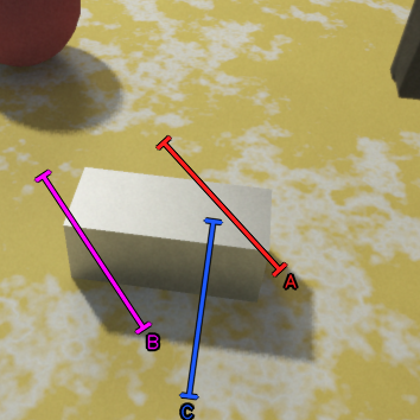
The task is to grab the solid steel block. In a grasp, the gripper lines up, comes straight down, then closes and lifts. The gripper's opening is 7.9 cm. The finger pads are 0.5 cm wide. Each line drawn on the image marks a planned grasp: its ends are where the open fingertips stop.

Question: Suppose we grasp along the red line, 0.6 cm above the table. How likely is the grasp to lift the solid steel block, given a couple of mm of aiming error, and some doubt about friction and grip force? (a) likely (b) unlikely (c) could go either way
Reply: b
